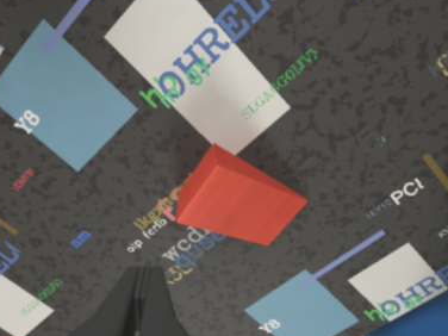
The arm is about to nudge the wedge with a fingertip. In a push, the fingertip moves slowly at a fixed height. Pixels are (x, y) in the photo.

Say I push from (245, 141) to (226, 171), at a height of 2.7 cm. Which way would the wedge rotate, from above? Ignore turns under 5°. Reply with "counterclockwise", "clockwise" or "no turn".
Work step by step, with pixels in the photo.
In the photo, it goes mostly down.
The center of mass is at (231, 197). Projected to the push's height, it's at (233, 209).
The push's line passes left of the center of mass.
Pushing down, left of the center of mass, turns it counterclockwise.
Answer: counterclockwise
